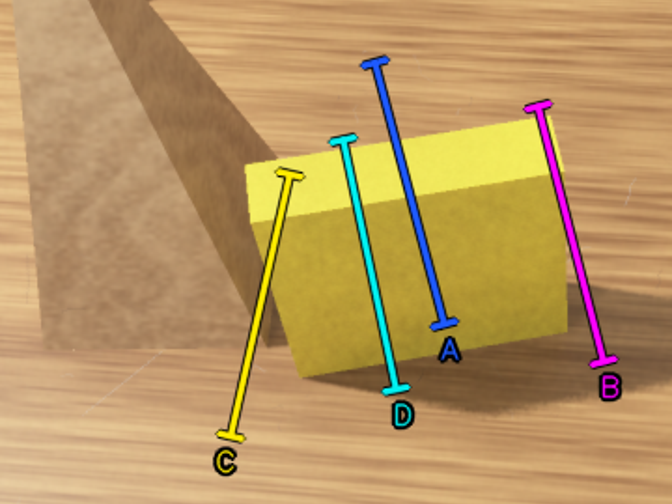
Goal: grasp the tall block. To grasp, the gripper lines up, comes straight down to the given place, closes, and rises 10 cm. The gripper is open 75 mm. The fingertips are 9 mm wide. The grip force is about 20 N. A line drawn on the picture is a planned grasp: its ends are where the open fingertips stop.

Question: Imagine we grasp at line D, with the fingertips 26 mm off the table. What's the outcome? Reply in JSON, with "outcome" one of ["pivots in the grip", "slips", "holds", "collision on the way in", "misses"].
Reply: {"outcome": "holds"}
